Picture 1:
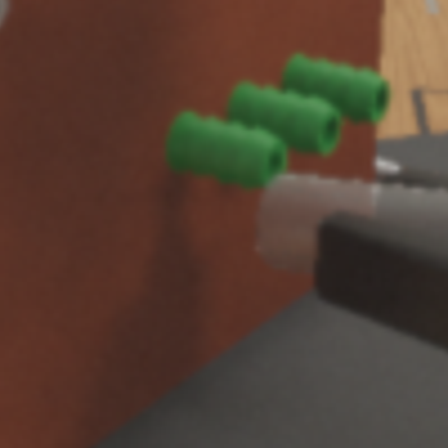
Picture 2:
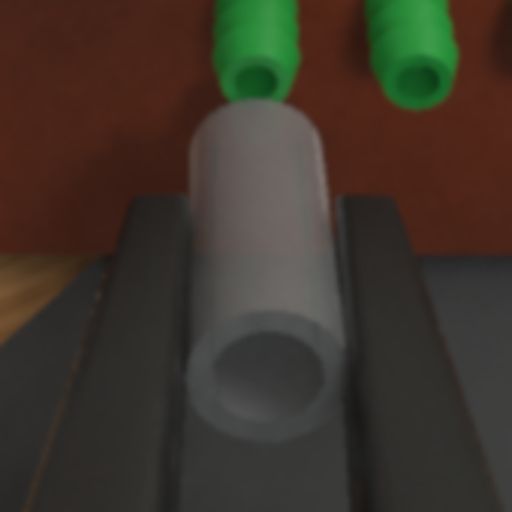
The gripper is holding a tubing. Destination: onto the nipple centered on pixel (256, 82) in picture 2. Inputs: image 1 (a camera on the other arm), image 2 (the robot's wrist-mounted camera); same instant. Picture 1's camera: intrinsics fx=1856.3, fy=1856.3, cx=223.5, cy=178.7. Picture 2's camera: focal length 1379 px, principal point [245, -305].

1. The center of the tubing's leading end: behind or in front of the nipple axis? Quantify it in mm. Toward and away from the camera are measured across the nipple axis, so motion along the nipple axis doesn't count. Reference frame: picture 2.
9.4 mm behind
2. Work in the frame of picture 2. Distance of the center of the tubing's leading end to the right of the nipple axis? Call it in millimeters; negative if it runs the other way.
0.0
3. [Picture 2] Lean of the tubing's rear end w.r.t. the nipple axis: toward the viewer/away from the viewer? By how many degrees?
7° toward
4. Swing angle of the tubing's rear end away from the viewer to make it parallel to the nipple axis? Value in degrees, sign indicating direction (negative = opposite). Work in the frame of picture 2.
+7
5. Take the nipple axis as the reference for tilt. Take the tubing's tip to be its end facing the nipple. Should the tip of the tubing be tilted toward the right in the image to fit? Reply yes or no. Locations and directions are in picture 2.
yes
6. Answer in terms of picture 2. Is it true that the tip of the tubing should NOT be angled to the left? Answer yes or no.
yes
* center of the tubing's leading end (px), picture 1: [278, 221]
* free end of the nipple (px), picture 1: [274, 164]
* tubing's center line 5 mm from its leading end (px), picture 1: [306, 224]
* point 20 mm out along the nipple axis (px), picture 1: [388, 192]
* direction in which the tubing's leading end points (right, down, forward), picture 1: [-0.86, -0.09, 0.50]
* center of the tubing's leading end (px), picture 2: [255, 154]
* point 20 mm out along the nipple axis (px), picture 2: [256, 220]
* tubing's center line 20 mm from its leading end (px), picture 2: [262, 279]
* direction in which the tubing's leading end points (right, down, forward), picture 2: [-0.03, -0.31, 0.95]
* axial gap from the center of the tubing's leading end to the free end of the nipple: 1.0 mm
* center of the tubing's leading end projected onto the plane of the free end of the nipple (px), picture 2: [255, 147]
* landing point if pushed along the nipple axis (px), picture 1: [272, 219]
